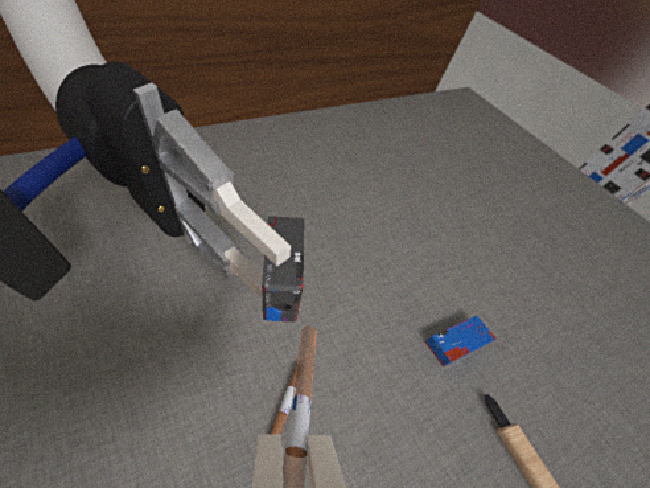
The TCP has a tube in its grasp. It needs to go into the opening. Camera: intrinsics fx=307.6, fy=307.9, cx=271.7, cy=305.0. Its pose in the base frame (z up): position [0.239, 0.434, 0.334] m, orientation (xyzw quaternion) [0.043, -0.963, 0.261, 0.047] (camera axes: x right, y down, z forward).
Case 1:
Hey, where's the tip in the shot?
x=309, y=331

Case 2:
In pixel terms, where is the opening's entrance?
x=282, y=308

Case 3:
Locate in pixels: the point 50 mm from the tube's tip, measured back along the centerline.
x=301, y=400

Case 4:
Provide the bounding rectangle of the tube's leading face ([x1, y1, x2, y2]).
[302, 325, 315, 335]

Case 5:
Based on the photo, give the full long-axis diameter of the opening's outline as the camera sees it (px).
17 px

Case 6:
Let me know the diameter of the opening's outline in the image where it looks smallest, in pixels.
8 px

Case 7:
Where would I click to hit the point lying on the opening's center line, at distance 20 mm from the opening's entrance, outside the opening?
x=280, y=341

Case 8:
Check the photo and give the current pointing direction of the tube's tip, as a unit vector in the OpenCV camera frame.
[0.16, -0.60, 0.78]

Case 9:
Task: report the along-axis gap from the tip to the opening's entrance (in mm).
4.0 mm

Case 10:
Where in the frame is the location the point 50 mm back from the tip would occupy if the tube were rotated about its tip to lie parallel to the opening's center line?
x=308, y=417

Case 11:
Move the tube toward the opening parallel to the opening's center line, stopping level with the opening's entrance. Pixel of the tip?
x=309, y=325

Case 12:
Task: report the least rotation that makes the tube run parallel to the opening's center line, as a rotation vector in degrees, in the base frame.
[-23, 0, 9]

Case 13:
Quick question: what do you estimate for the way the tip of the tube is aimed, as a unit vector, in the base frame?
[-0.15, -0.92, -0.36]

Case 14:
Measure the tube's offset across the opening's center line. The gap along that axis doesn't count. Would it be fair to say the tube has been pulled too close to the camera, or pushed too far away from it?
pushed

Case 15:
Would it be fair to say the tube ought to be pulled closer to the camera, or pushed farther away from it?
pulled

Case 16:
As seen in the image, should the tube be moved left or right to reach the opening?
Left

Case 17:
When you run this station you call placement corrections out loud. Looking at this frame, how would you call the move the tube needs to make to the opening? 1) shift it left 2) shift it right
1

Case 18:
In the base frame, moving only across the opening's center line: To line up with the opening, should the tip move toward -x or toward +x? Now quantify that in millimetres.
+x, 19.1 mm

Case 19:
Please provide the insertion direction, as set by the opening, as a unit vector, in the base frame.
[0.00, -1.00, 0.03]

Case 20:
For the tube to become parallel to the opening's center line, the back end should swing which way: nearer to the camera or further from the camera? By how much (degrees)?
Further, 24°

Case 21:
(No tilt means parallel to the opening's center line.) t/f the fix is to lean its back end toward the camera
false

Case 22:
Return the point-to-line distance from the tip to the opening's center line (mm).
26.1 mm
